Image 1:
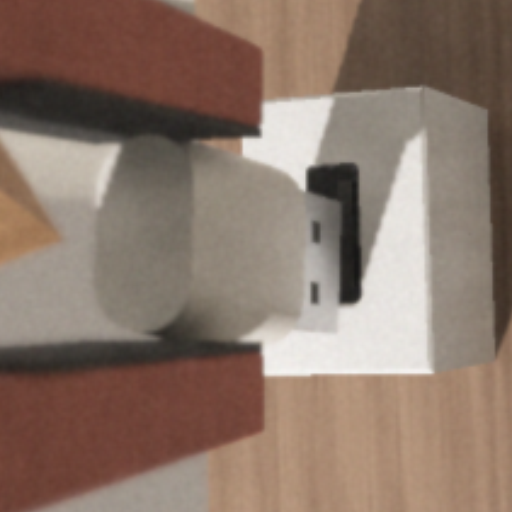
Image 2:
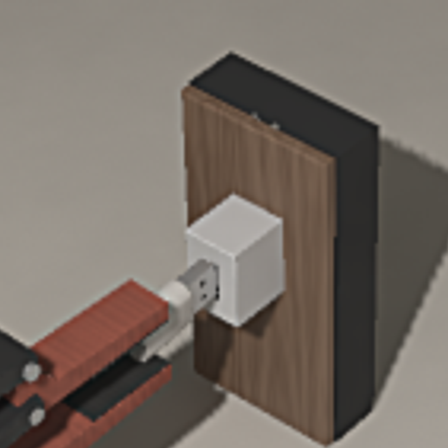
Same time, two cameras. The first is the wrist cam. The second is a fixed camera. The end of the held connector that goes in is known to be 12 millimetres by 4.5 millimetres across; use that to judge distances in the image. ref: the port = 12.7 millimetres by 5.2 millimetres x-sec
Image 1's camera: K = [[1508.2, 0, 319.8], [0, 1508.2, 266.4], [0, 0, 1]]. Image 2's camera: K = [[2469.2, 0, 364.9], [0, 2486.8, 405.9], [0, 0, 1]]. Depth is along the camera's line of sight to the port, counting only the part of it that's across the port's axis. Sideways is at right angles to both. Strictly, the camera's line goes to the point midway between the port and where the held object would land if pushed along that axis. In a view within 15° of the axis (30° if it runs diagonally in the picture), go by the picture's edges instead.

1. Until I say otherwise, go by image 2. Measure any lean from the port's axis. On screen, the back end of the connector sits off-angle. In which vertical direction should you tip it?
Up

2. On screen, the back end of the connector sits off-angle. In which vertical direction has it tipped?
Down

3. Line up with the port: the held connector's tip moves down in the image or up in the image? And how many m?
Down, 0.0011 m

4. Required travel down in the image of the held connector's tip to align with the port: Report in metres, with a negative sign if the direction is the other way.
0.0011

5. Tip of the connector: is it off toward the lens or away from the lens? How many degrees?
Toward the lens, 3°

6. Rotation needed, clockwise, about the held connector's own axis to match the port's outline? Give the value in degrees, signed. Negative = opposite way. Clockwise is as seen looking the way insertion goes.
-1
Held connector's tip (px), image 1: (317, 268)
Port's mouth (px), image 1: (333, 233)
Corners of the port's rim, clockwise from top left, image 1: (304, 165), (358, 161), (362, 303), (309, 304)
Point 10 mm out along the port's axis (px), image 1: (289, 230)
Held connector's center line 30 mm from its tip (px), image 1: (153, 235)
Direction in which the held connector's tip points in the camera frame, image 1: [0.39, 0.08, 0.92]
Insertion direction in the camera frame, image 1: [0.38, 0.01, 0.93]
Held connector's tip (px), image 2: (210, 275)
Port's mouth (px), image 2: (211, 279)
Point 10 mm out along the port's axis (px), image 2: (187, 298)
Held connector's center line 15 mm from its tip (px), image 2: (174, 306)
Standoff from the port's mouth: 0.0015 m
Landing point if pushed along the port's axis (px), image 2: (213, 272)
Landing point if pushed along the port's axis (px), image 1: (323, 268)

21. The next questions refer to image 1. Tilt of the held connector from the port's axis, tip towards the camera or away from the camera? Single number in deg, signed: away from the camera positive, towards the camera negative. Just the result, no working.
-1

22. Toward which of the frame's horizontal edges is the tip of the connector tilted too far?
Toward the bottom edge
